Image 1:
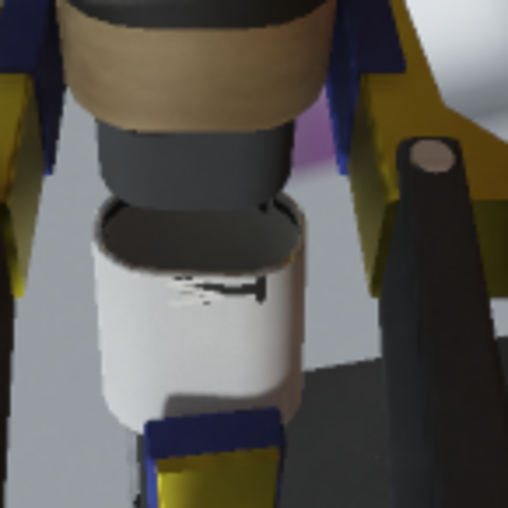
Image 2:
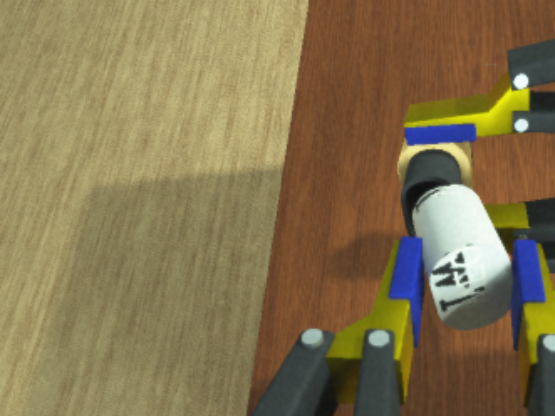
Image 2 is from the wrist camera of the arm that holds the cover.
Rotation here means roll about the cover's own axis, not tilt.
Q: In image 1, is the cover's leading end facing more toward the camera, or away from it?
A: Toward

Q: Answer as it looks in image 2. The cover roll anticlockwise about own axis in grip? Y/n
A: Yes

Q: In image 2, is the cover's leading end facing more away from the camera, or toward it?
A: Away

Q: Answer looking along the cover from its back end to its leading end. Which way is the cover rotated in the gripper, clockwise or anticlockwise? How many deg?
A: 10° anticlockwise
